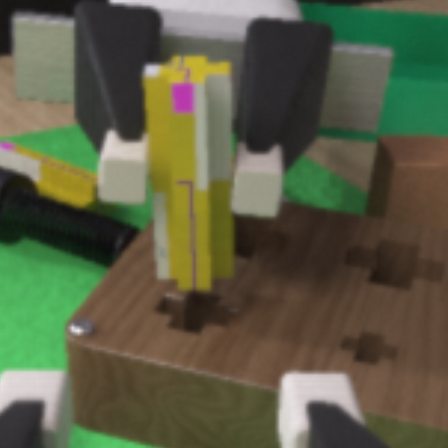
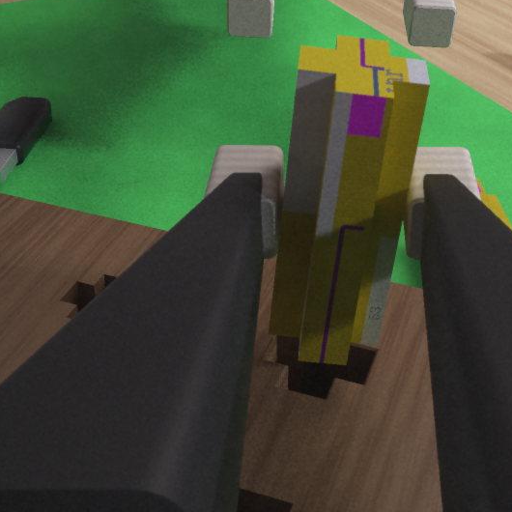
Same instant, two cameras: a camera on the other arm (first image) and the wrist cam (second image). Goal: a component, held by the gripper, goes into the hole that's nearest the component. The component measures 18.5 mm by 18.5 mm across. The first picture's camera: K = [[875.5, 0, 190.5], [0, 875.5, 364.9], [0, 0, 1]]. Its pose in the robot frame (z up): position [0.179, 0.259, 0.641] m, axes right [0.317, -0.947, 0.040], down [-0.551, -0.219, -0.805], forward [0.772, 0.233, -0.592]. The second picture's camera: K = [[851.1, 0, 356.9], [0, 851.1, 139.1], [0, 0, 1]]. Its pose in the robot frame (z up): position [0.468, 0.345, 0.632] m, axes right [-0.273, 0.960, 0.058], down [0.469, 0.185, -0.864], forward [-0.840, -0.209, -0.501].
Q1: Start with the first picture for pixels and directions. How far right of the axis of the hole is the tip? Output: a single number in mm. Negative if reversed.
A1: -0.5

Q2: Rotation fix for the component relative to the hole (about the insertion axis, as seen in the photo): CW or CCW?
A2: CW

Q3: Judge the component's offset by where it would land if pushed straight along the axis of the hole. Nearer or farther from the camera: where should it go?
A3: nearer

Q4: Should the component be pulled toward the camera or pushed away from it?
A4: pulled

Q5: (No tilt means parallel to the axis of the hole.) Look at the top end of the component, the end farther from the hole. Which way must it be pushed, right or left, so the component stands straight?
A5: Right

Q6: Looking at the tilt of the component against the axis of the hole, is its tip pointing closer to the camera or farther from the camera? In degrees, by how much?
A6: 1° closer

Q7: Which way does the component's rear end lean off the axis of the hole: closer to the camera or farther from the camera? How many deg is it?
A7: 1° farther
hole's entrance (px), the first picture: [195, 310]
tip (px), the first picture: [195, 270]
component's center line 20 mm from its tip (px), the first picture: [192, 196]
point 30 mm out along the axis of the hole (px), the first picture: [201, 202]
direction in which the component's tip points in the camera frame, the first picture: [0.04, 0.81, 0.58]
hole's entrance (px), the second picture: [319, 353]
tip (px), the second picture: [323, 323]
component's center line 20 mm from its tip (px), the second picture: [338, 230]
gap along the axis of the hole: 10.0 mm
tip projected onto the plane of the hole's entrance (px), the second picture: [321, 365]
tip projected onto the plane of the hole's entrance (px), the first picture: [193, 303]
